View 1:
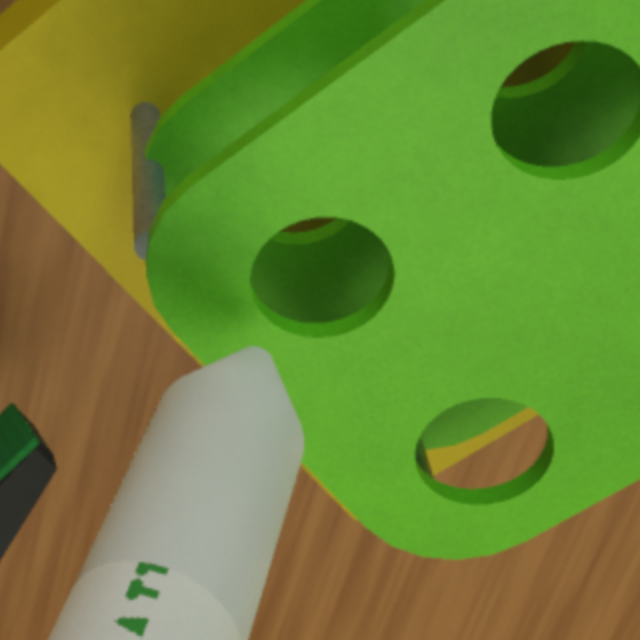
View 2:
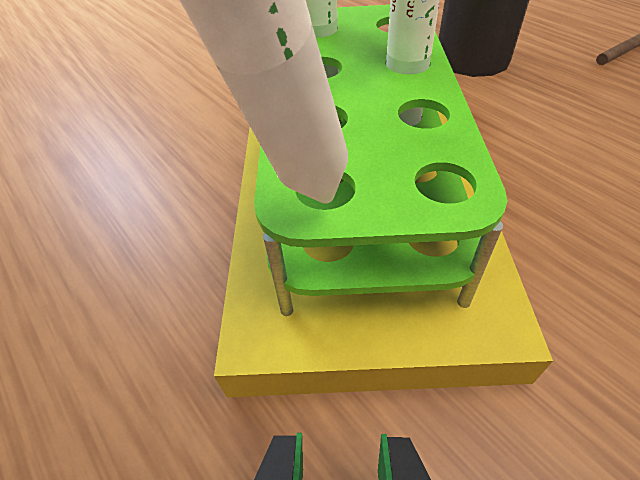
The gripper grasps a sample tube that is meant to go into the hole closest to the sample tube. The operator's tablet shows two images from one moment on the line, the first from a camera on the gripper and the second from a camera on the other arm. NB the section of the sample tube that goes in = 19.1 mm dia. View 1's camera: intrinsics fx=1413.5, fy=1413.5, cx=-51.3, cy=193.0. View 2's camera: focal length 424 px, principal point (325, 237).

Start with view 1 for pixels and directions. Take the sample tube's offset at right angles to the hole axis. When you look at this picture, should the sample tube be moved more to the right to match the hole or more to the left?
right

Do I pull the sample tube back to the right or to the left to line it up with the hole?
right

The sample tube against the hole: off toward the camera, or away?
away

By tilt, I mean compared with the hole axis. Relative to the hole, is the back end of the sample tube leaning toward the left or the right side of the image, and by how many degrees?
Toward the left side, 15.9 degrees
